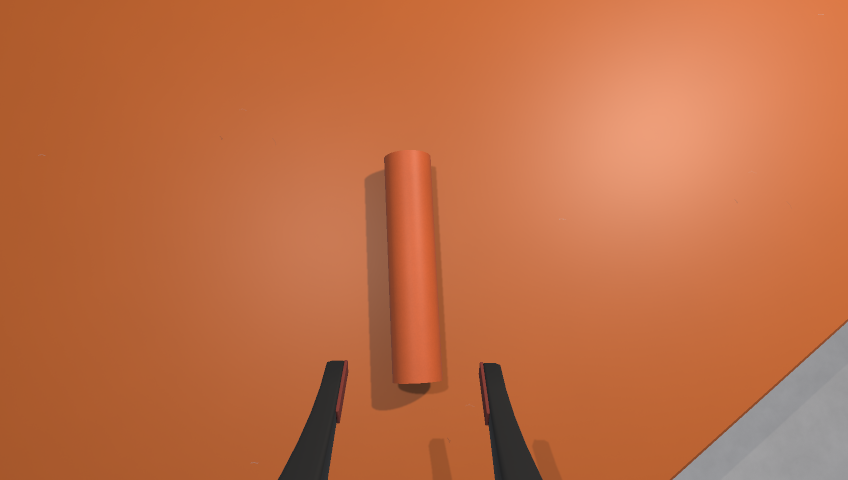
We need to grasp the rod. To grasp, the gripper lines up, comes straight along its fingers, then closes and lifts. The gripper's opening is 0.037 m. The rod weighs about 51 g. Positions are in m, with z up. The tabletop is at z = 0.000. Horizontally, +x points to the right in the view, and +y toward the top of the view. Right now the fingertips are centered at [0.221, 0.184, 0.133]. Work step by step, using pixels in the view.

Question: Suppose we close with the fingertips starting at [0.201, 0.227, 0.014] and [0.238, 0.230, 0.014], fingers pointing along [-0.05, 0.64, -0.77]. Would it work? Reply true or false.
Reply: Open fingertips: [375, 270] and [447, 264]
Their height above the table: 0.014 m
Way in: clear.
The fingers overlap it by 0.016 m from their tips.
Width at the pads: 0.024 m
Once gripped, the pads press on it about 5° from head-on.
Weight: about 51 g
Center of mass: [412, 265]
The pads can hold that.
Answer: true
